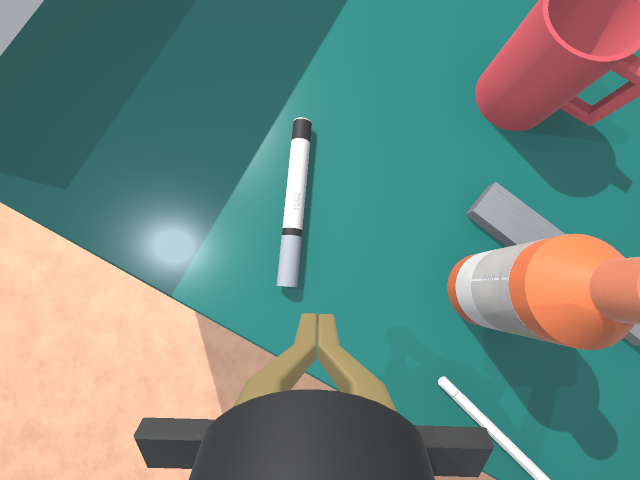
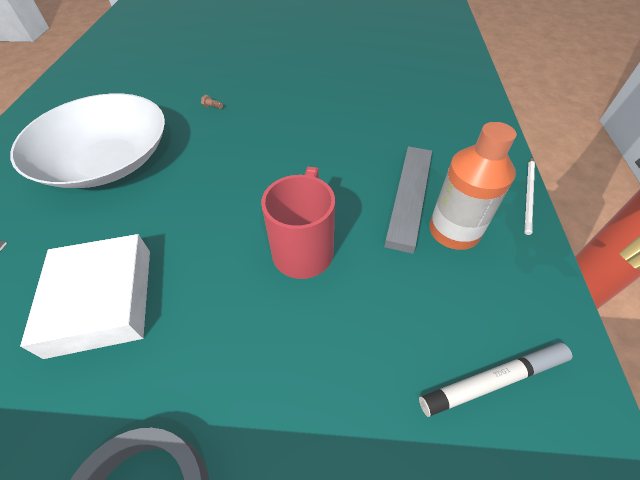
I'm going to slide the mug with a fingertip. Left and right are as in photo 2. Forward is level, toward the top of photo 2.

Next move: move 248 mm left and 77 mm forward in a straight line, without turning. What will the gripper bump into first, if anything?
Nothing
